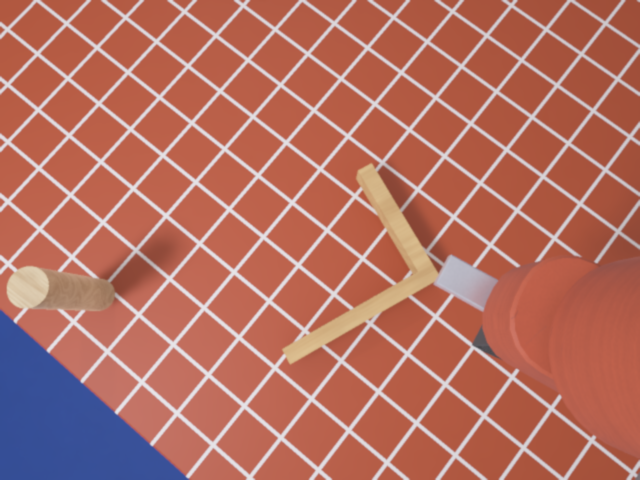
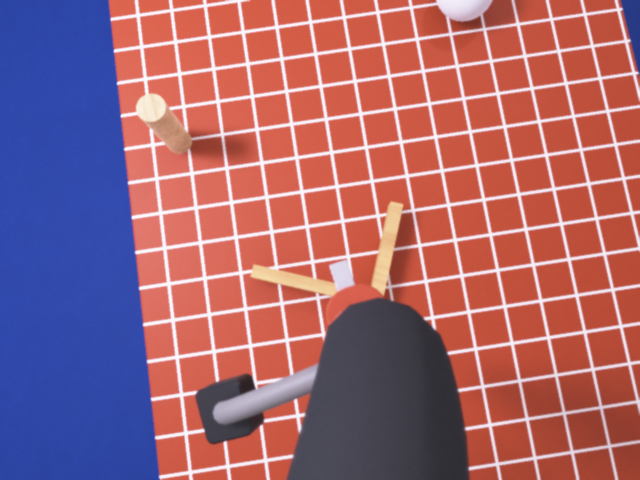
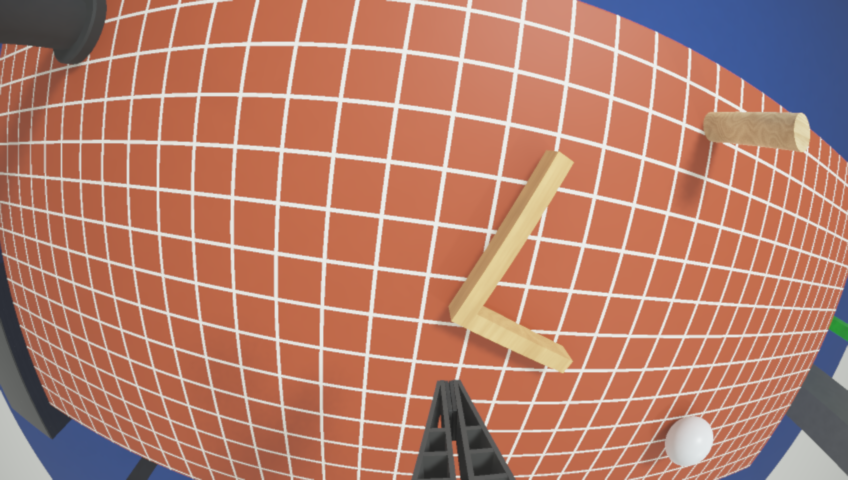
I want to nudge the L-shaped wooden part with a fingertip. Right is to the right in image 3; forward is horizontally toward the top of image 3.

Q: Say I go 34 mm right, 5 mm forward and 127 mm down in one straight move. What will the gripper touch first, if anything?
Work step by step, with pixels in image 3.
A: Path of the gripper's tip: [448, 395] to [481, 270]
Height above the table: 173 mm to 46 mm
Nothing is in the way.
Answer: Nothing
